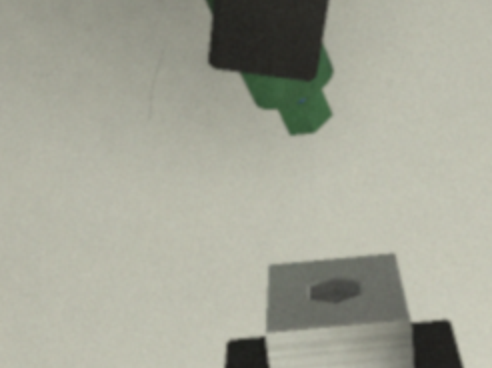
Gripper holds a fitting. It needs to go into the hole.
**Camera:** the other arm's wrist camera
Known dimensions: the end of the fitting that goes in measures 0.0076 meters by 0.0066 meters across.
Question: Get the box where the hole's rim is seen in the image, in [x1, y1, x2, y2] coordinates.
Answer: [309, 276, 360, 301]
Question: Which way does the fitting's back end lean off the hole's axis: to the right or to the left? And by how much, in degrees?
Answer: 15 degrees left
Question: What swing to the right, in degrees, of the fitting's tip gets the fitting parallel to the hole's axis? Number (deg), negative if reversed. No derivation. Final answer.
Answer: -15
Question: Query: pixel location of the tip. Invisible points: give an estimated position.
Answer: (308, 119)
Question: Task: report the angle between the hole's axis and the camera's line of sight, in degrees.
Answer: 63
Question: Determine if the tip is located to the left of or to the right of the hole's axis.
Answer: left
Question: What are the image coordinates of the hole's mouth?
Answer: (334, 288)
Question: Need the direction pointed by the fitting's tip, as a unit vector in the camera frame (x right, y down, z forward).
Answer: [0.33, 0.64, 0.70]
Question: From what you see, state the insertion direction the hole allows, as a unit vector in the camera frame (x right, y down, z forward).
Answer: [0.08, 0.88, 0.46]
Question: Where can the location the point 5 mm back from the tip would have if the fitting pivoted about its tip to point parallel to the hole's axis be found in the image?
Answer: (304, 83)
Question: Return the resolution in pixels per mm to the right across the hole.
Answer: 6.6
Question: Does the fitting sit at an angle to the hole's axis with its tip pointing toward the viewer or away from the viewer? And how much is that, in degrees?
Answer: 19 degrees away
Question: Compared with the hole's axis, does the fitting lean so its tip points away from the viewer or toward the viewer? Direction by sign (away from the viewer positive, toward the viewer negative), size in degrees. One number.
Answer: 19
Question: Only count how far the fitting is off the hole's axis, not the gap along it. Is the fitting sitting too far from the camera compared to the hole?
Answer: No
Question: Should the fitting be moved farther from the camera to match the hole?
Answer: Yes
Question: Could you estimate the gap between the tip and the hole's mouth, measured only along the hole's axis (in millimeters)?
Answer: 27
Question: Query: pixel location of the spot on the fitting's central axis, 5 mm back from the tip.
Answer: (295, 90)
